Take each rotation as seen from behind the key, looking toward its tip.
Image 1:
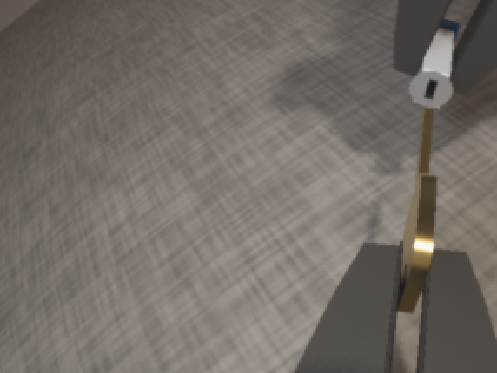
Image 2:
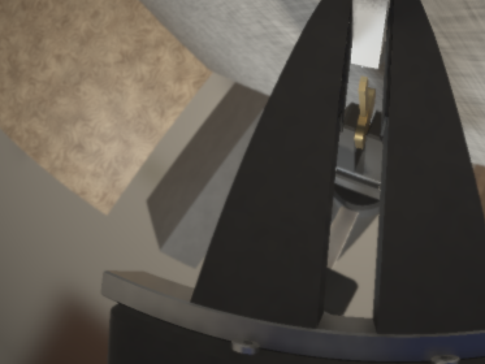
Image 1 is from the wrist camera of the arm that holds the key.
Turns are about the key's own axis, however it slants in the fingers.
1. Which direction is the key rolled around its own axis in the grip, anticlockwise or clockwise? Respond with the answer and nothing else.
clockwise

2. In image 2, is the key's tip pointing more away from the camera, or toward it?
toward
